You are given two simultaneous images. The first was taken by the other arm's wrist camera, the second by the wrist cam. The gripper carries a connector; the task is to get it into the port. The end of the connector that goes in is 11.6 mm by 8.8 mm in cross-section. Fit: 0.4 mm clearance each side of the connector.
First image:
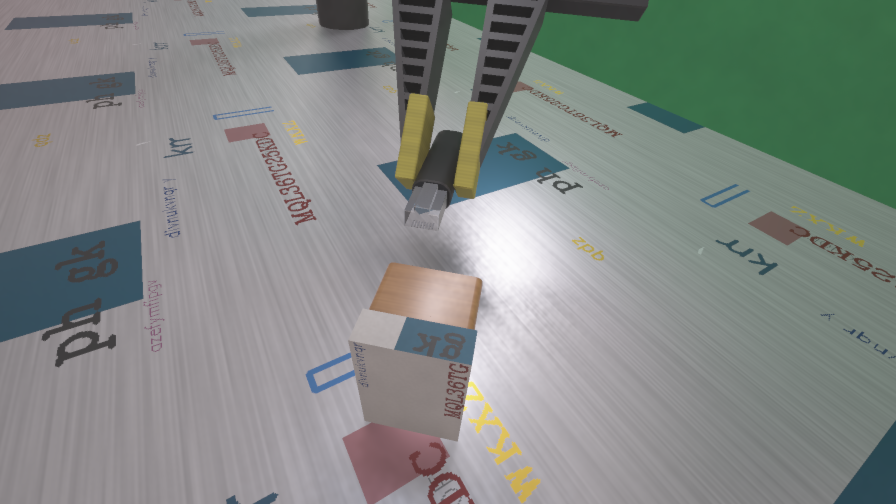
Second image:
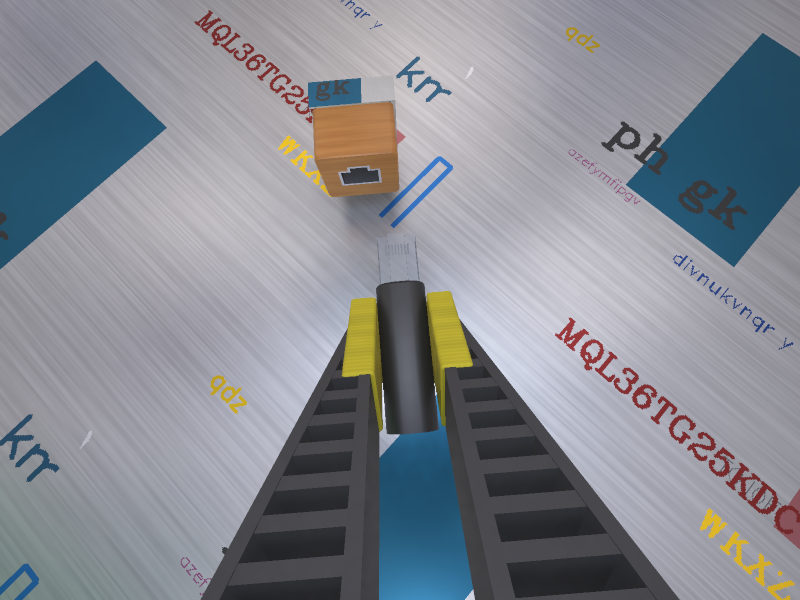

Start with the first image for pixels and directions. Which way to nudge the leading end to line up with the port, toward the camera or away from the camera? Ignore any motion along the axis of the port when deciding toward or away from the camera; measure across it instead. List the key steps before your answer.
The first image: leading end at (421, 221), port at (433, 299)
The second image: leading end at (396, 239), port at (360, 177)
Let g be the gap along the axis, d the offset away from the first image's camera, and s the offset to the right in the first image
s ≈ -11.6 mm
In the first image it looks 23.7 mm out along the axis: 0.77 g - 0.64 d - 0.04 s = 23.7
In the second image it looks 18.6 mm out along the axis: 0.86 g + 0.48 d + 0.15 s = 18.6
Solving: g = 26.3 mm, d = -4.7 mm
Answer: away
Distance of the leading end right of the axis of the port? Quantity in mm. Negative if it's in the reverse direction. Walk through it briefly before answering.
Leading end at (421, 221), port at (433, 299)
Gap along the axis ≈ 26.2 mm
Pushed straight in, it lands at (398, 276)
Its miss has a component of 40.6 px left
Scale that way ≈ 3.5 px/mm
Offset = 40.6 / 3.5 = 11.6 mm
Answer: -11.6
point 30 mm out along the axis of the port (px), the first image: (452, 235)
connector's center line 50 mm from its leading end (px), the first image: (448, 150)
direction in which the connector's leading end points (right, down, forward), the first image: [-0.19, 0.66, -0.73]
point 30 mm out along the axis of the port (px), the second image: (366, 260)
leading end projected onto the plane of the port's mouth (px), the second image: (389, 162)
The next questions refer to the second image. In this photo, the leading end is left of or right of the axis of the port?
right
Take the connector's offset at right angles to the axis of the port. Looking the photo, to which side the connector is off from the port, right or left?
Right
